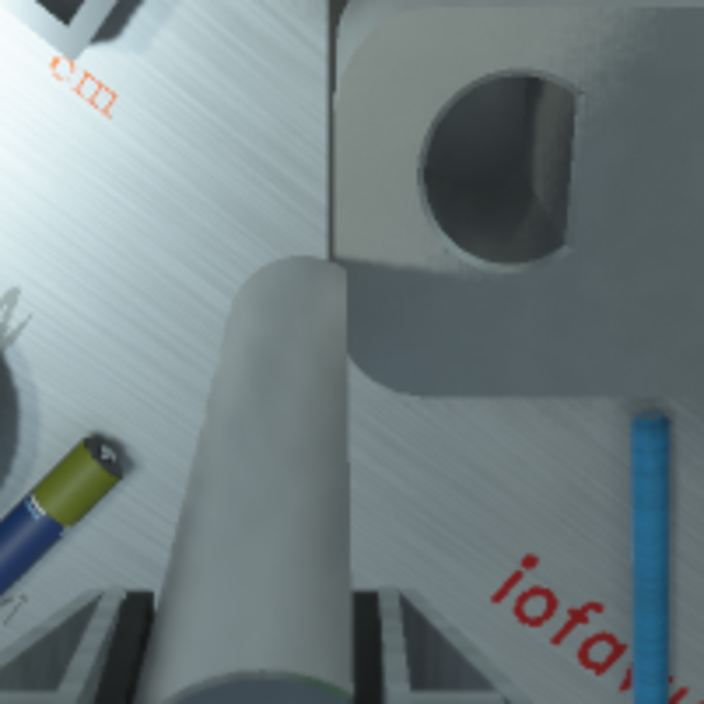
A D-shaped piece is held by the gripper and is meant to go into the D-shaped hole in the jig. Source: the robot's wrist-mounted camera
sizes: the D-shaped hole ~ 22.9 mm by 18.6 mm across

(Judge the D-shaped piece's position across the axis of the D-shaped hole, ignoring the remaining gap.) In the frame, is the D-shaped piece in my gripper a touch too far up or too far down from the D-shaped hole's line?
down
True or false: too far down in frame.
True
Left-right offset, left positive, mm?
27 mm
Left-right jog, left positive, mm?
-27 mm
